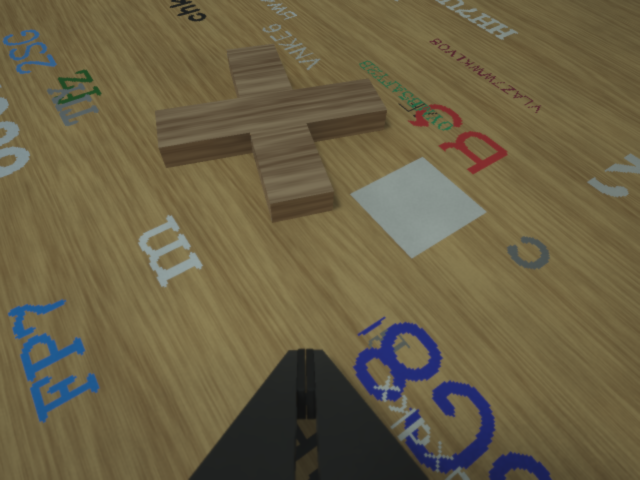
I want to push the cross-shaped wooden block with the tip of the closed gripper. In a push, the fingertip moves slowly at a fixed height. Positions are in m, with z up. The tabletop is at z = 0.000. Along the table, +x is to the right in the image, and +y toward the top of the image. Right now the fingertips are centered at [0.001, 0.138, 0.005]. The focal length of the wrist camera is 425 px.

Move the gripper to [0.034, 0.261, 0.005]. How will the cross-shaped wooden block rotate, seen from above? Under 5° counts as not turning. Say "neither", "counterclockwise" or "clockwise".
counterclockwise

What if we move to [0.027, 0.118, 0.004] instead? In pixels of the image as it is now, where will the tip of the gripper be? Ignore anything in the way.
[401, 437]
